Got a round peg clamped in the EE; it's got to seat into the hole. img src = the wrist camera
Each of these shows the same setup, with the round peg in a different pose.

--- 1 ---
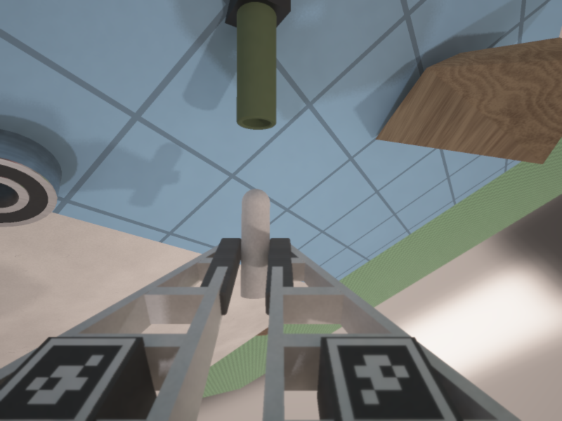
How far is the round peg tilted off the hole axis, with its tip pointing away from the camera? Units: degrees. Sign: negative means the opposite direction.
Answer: 2

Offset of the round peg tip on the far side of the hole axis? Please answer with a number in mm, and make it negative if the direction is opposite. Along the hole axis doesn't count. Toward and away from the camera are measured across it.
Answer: -1.6

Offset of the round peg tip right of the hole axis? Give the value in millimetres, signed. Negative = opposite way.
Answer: -0.2

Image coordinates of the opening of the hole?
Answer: (256, 124)

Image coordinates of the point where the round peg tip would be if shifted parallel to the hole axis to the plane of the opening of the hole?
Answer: (256, 122)

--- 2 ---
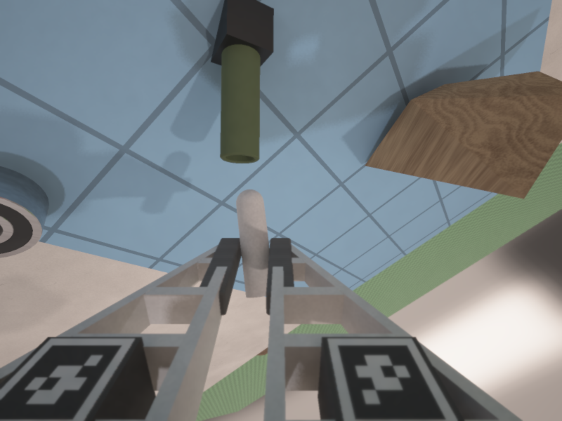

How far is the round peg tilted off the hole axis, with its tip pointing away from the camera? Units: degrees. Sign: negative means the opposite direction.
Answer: 6

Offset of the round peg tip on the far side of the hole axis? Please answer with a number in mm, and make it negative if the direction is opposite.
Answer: -0.8

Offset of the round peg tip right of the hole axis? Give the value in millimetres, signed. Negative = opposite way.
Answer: 3.1

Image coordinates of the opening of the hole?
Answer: (240, 159)

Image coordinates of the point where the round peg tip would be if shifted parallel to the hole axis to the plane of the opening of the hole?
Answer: (248, 158)

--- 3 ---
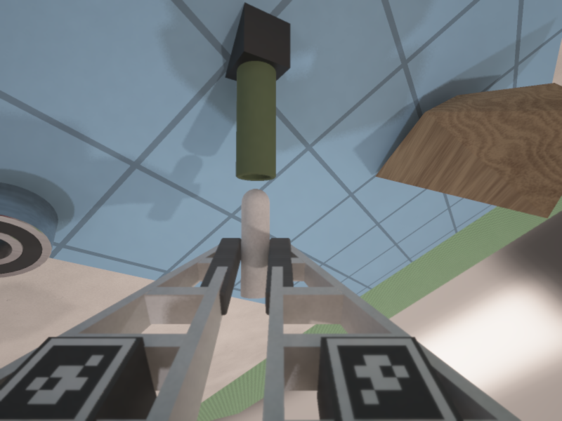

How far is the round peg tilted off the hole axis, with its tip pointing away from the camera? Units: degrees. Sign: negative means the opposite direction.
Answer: 0

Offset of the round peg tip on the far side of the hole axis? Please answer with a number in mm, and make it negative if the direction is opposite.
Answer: -0.1

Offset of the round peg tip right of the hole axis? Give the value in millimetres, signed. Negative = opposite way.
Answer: -0.1

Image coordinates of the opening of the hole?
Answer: (255, 177)

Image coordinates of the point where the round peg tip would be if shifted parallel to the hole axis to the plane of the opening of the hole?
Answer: (255, 177)
